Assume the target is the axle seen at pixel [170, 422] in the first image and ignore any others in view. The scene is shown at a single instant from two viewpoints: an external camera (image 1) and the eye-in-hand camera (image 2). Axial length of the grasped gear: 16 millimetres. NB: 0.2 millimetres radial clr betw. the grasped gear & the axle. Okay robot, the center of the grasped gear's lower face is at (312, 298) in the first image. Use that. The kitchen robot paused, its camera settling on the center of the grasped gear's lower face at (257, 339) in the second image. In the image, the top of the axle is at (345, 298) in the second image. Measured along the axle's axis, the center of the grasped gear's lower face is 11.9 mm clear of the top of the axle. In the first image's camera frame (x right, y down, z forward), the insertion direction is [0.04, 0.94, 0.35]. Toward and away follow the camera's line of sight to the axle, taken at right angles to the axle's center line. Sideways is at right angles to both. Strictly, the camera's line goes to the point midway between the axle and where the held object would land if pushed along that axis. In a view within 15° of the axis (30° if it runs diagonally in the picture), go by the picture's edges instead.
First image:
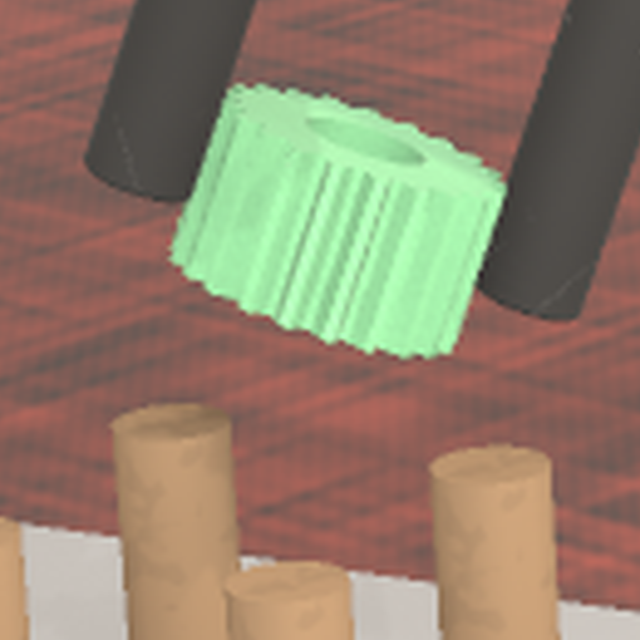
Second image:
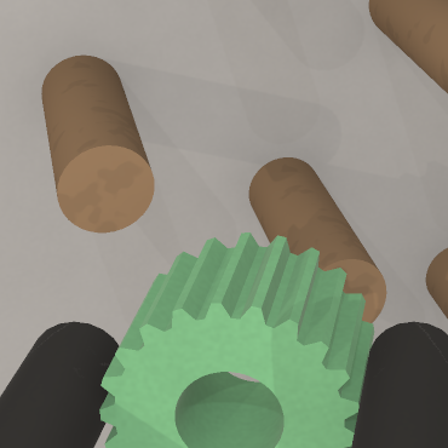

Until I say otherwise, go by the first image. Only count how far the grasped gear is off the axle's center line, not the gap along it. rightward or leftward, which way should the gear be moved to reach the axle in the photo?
leftward
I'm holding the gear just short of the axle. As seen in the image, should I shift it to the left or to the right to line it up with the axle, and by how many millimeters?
To the left, 14 mm
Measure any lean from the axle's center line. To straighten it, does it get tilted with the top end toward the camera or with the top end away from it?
Top toward
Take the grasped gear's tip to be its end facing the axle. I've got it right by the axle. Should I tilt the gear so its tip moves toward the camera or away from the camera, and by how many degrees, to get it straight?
Tip away from the camera, 1.9°
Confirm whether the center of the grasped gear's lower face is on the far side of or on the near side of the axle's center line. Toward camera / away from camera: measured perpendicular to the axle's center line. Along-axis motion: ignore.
Near side
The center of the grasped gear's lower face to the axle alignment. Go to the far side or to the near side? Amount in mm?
Far side, 3 mm
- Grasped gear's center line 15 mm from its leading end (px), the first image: (363, 146)
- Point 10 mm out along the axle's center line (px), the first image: (163, 318)
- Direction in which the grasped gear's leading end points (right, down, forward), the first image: [-0.33, 0.91, 0.27]
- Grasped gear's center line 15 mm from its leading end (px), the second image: (230, 416)
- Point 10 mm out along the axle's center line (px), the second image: (367, 335)
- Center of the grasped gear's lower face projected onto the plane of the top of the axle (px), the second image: (238, 293)
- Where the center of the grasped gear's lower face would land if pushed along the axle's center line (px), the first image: (320, 422)
